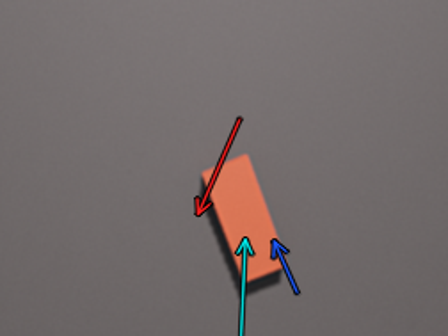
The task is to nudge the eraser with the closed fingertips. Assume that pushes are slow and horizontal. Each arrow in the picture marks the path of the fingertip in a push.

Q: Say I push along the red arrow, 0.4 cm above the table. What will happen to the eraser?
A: It slides, and turns counterclockwise by about 40° (seen from above).
